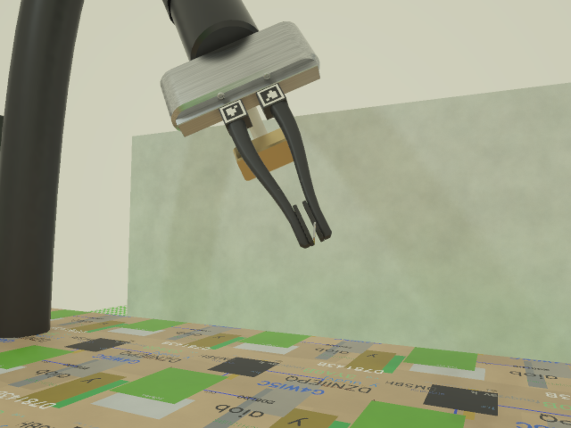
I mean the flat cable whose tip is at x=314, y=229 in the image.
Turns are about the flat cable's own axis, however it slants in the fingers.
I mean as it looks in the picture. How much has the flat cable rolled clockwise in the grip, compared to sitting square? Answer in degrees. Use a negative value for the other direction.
27
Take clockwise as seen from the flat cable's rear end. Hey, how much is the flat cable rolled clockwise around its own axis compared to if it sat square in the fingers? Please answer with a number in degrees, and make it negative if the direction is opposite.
-27
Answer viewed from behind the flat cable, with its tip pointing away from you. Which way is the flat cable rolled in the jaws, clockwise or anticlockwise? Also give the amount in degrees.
anticlockwise, 27 degrees
